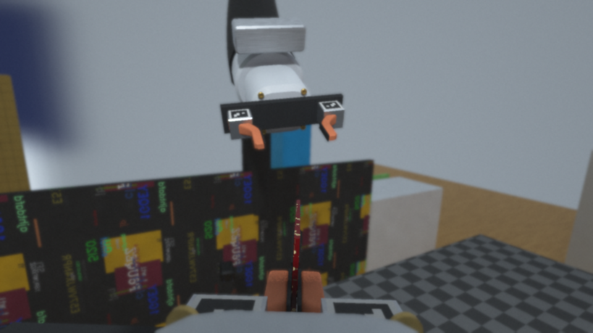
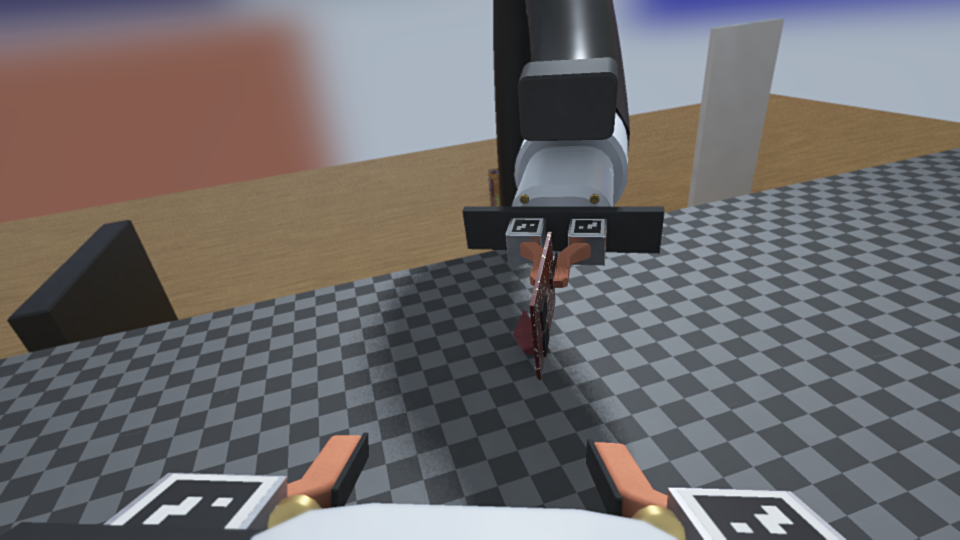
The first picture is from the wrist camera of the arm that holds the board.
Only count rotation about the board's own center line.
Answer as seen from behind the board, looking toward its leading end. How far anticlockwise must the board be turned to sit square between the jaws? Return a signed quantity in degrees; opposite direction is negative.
1.5

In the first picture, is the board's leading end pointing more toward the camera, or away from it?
Away
